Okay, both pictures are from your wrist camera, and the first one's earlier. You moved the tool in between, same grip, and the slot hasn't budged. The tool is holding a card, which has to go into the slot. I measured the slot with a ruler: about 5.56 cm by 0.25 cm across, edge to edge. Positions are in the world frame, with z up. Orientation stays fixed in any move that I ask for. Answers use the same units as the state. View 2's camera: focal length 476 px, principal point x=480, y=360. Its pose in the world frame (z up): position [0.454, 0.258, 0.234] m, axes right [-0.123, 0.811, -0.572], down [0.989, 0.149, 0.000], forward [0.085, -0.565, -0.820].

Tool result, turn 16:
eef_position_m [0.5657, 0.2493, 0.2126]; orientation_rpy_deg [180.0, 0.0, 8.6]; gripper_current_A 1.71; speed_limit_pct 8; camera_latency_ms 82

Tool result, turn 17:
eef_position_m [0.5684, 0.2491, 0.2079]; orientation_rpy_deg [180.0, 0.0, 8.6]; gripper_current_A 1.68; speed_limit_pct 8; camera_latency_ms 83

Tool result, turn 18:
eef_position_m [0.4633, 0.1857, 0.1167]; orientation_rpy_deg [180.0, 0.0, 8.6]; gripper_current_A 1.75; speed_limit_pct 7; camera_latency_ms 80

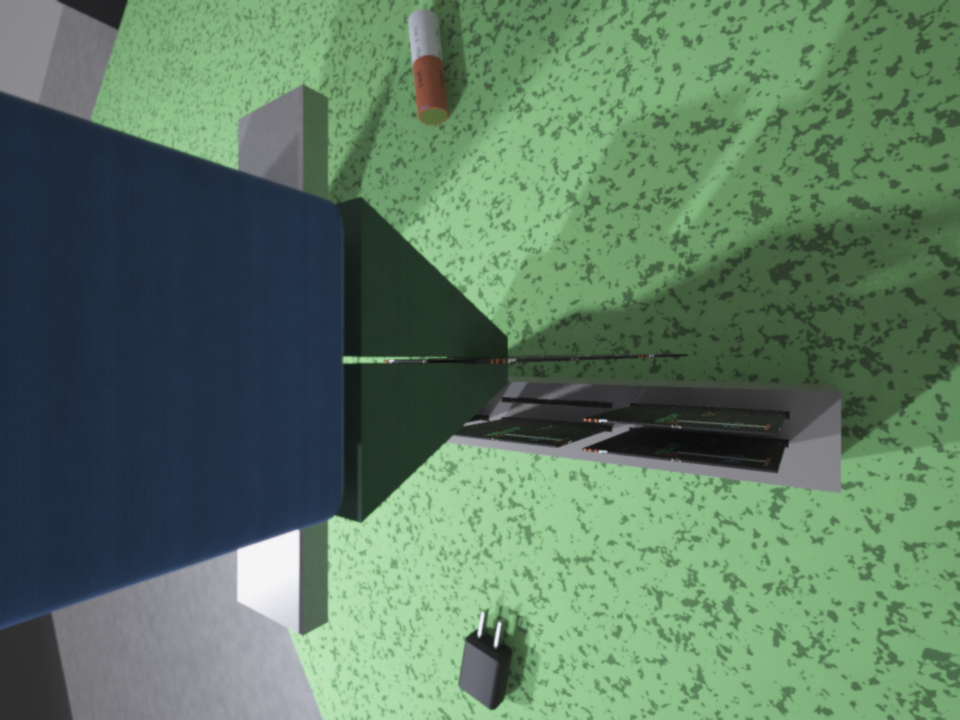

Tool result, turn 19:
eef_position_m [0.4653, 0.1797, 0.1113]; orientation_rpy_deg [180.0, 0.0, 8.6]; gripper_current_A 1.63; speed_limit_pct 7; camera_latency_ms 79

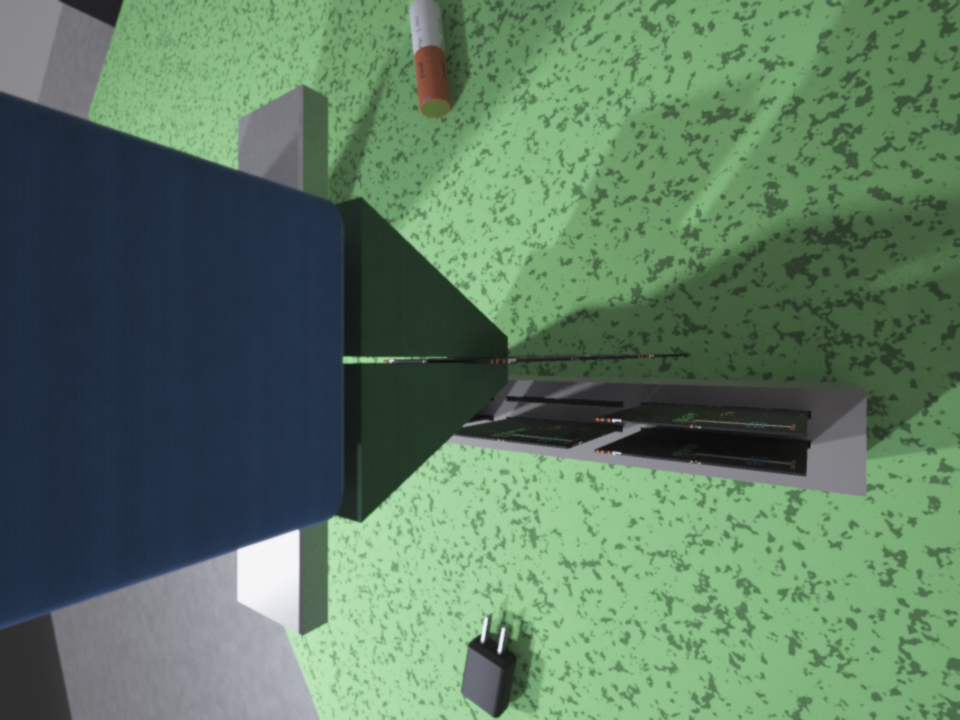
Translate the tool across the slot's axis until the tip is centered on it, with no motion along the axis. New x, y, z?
[0.4898, 0.1515, 0.1113]
